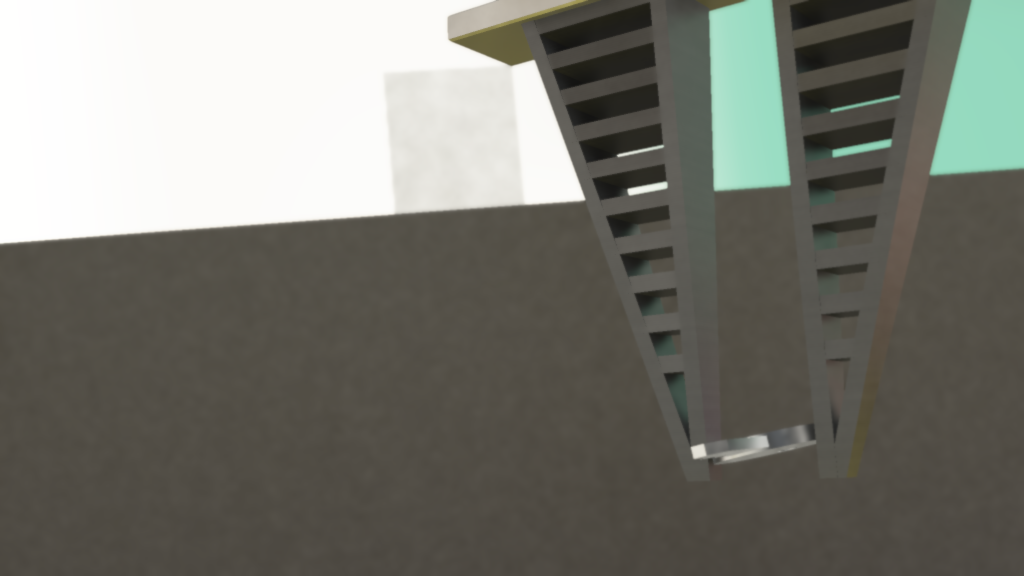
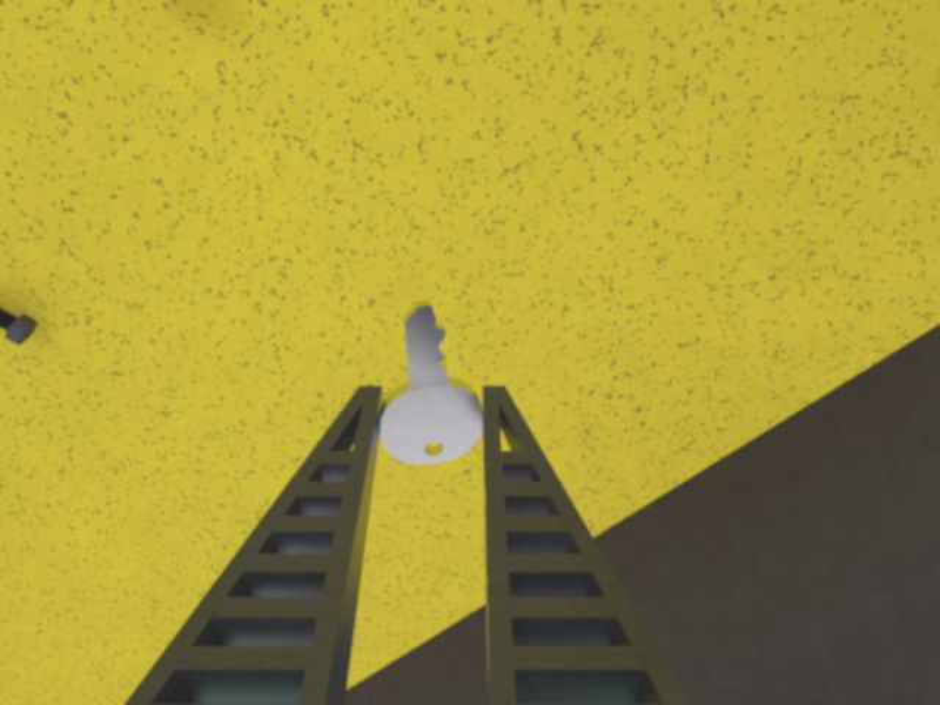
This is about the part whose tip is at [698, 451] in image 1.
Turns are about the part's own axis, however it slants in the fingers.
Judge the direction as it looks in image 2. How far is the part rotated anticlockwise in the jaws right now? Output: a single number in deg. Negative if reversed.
11
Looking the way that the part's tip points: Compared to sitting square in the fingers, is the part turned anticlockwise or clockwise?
clockwise
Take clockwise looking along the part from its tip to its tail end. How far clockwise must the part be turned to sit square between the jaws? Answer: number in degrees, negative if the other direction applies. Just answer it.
11
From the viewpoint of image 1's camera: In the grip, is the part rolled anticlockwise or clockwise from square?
anticlockwise
